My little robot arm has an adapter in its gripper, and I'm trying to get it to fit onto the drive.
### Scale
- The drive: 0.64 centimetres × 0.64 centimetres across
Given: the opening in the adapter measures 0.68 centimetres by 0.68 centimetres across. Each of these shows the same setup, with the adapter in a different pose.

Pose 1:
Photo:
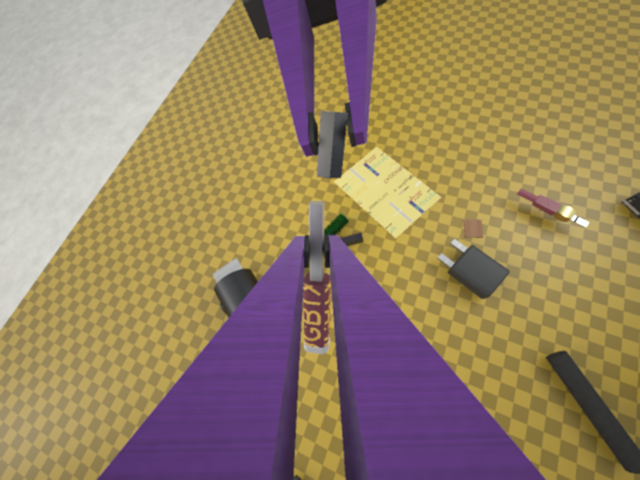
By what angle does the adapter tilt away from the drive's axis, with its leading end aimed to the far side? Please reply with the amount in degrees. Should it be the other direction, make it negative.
0
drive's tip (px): (316, 202)
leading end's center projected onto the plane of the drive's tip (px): (328, 199)

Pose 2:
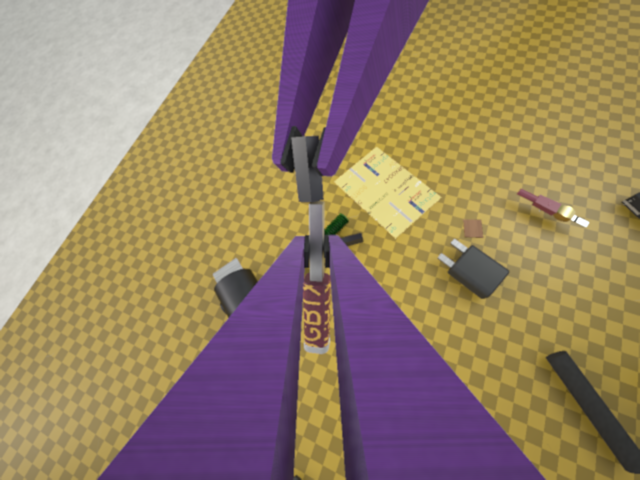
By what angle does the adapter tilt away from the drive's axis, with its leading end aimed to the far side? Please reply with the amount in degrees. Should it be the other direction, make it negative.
-1
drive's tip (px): (316, 202)
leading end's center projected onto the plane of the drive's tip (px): (311, 202)

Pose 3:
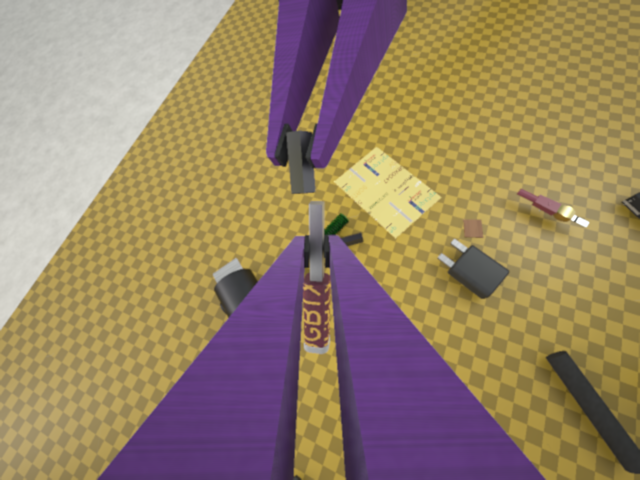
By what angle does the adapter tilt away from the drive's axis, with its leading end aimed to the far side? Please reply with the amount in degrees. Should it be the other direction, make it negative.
-11
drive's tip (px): (316, 202)
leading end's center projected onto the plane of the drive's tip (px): (303, 199)

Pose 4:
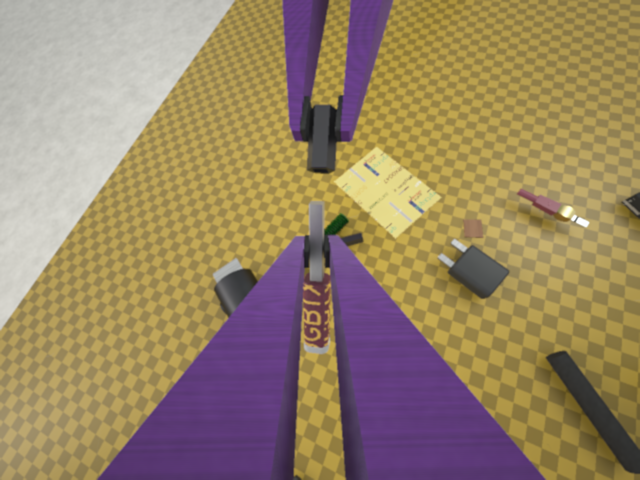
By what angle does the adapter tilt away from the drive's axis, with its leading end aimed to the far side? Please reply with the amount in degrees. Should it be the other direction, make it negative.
-22
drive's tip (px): (316, 202)
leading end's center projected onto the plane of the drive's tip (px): (320, 200)

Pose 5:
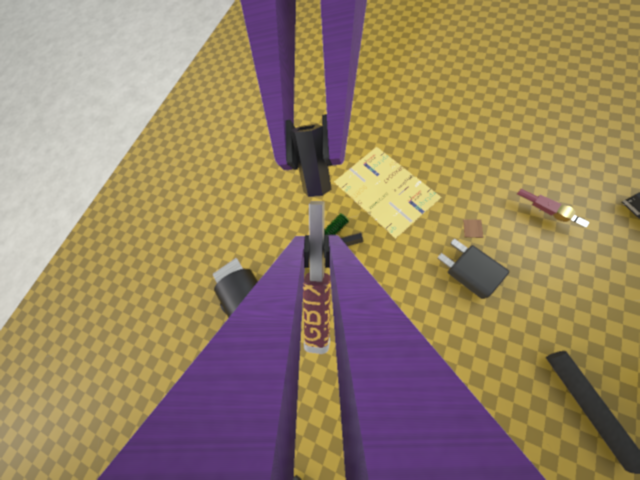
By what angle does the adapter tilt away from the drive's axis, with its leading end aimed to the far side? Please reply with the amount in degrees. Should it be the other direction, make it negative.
12
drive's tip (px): (316, 202)
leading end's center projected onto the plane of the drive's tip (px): (317, 203)

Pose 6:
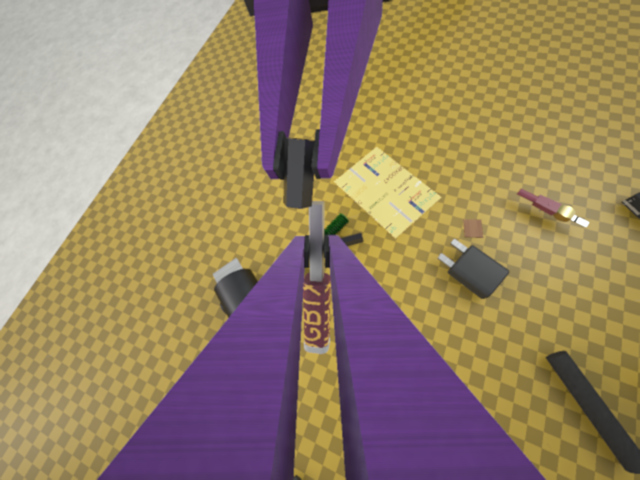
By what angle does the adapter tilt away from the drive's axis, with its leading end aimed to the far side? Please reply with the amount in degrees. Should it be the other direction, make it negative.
0
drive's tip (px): (316, 202)
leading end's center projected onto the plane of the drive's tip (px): (297, 206)
